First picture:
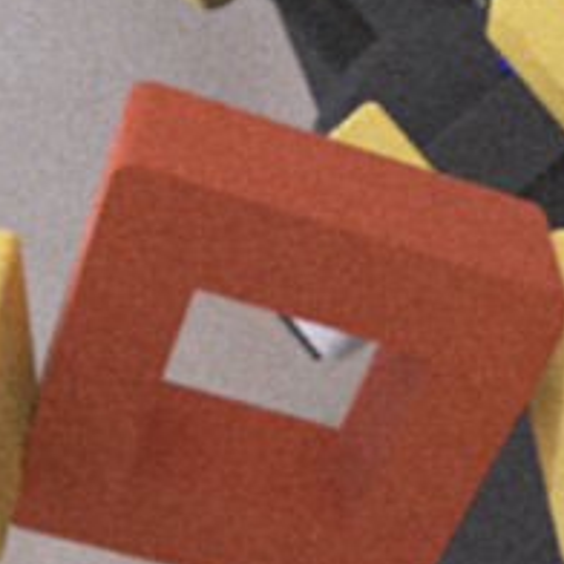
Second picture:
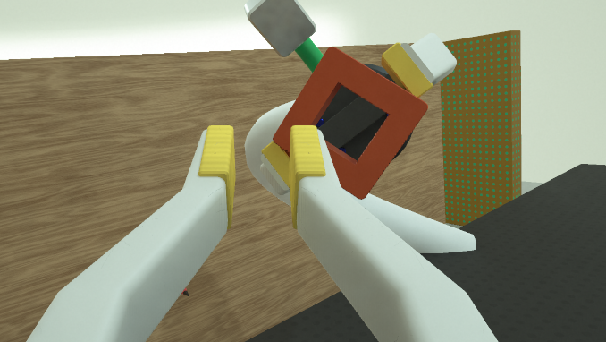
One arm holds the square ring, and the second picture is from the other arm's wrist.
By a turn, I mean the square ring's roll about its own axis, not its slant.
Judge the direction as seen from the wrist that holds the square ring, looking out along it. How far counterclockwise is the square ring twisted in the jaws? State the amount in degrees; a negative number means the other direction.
-19
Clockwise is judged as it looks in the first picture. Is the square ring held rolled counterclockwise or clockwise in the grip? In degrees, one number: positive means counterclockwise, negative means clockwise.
-19
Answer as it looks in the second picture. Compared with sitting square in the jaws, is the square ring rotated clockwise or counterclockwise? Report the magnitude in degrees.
Counterclockwise, 19°
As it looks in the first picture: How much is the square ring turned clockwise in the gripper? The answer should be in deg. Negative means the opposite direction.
19
